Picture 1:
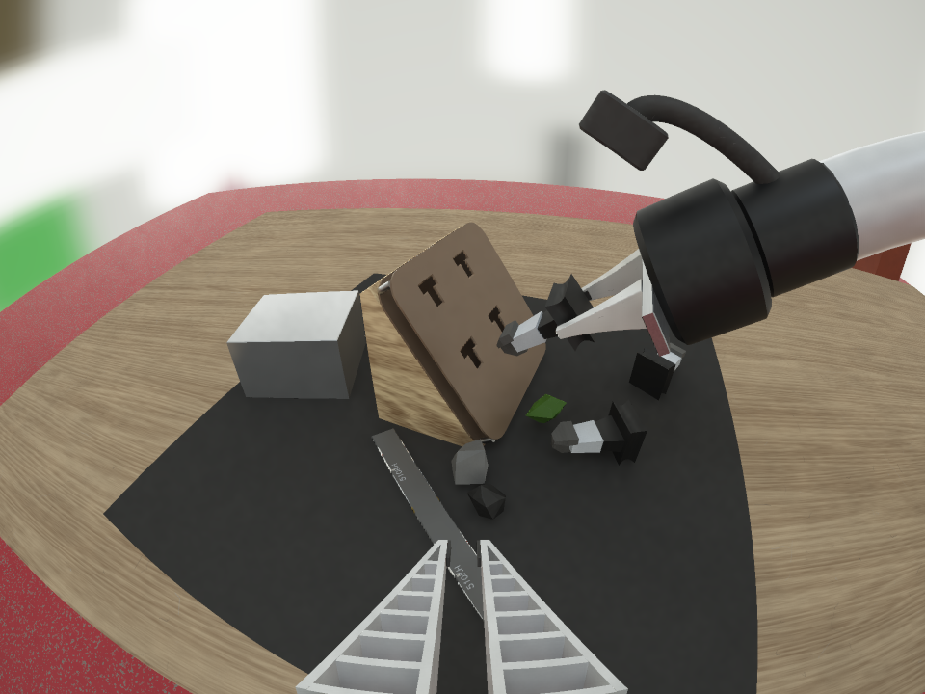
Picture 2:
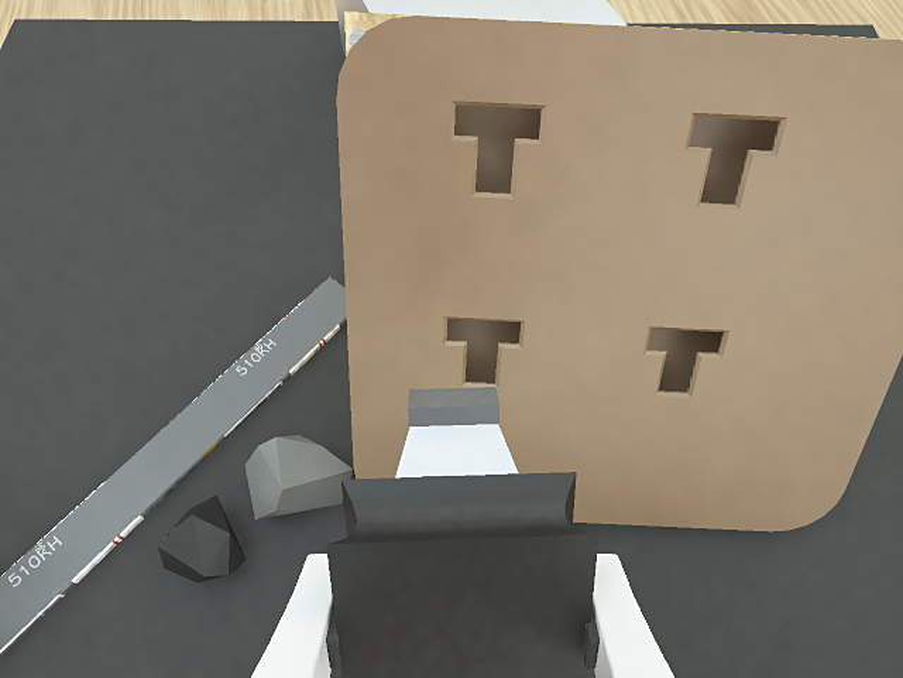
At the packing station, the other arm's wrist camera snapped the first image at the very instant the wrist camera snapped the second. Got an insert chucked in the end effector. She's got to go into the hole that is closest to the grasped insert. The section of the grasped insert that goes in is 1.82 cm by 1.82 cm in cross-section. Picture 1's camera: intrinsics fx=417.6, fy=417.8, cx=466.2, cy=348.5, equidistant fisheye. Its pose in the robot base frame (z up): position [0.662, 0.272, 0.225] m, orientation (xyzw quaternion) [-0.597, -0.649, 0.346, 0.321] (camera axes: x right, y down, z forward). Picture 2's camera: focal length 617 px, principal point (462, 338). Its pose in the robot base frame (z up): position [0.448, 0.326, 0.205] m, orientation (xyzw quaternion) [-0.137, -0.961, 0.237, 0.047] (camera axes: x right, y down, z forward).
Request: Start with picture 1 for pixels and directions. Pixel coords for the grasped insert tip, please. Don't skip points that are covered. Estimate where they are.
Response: (501, 347)
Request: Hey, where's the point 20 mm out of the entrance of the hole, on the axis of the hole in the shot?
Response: (495, 346)
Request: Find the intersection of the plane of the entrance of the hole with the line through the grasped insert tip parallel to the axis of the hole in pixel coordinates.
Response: (468, 358)
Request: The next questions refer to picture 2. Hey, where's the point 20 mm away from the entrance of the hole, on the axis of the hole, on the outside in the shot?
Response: (483, 394)
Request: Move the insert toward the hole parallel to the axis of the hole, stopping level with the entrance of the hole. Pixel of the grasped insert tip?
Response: (456, 349)
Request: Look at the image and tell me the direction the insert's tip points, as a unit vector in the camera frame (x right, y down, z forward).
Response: [-0.04, -0.39, 0.92]
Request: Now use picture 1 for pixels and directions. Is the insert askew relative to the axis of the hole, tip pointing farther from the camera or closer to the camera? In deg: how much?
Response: Closer, 1 deg
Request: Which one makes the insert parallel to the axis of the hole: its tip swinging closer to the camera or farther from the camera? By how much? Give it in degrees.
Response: Farther, 1 deg
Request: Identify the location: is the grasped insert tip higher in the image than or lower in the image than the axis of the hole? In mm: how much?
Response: Lower, 1.4 mm
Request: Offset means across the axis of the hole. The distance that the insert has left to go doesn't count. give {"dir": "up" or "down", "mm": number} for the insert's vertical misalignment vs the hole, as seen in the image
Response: {"dir": "down", "mm": 1.4}
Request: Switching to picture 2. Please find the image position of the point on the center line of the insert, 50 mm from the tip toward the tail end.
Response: (461, 570)
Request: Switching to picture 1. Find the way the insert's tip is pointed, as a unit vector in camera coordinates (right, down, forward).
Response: [-0.73, 0.38, 0.56]
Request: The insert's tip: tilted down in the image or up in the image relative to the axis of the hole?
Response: Down
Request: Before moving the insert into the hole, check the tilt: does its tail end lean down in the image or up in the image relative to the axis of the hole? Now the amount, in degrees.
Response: Up, 6 deg
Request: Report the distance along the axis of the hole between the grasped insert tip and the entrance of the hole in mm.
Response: 28.6 mm
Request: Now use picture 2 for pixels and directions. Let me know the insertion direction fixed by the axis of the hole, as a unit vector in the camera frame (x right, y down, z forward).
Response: [0.02, -0.46, 0.89]
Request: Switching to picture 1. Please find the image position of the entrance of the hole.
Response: (473, 355)
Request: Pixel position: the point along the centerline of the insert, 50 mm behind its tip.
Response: (565, 315)
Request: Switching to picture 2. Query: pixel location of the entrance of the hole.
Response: (482, 354)
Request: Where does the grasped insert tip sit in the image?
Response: (452, 408)
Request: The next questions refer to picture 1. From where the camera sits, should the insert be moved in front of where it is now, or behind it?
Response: behind
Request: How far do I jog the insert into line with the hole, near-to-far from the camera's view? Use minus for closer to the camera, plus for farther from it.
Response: +7.1 mm
